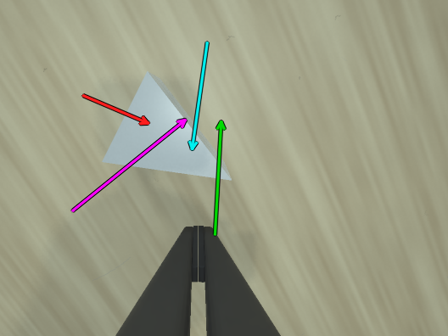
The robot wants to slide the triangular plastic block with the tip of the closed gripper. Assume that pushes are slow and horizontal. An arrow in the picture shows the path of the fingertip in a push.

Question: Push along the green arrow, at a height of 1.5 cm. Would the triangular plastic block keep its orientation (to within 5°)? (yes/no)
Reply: no
